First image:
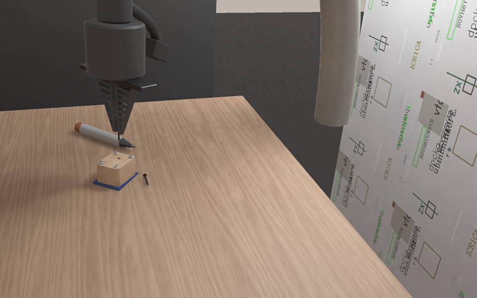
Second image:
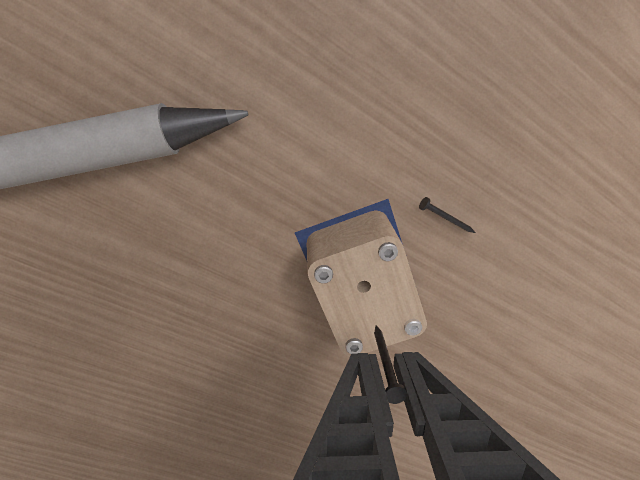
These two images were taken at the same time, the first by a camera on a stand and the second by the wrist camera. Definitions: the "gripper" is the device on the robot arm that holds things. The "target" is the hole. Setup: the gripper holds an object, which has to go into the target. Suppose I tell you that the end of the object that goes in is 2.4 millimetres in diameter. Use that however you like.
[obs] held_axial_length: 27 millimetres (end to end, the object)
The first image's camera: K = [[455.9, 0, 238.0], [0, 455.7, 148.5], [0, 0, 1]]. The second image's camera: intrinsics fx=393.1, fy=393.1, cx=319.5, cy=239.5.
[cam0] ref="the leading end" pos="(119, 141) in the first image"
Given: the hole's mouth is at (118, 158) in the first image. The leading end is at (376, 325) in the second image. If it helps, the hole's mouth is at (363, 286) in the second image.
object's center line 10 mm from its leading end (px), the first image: (118, 134)
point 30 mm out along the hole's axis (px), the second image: (379, 341)
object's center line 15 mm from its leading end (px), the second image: (385, 360)
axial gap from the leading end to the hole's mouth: 24.0 mm
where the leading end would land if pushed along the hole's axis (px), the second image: (364, 284)
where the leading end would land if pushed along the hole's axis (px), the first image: (119, 158)

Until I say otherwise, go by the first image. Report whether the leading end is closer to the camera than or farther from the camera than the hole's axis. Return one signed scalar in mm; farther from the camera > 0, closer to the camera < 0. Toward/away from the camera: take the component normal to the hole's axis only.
0.6

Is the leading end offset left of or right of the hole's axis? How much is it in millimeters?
0.8 mm right

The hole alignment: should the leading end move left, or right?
left

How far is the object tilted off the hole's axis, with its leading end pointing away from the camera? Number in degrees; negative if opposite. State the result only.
0

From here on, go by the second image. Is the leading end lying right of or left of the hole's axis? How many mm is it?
0.3 mm right
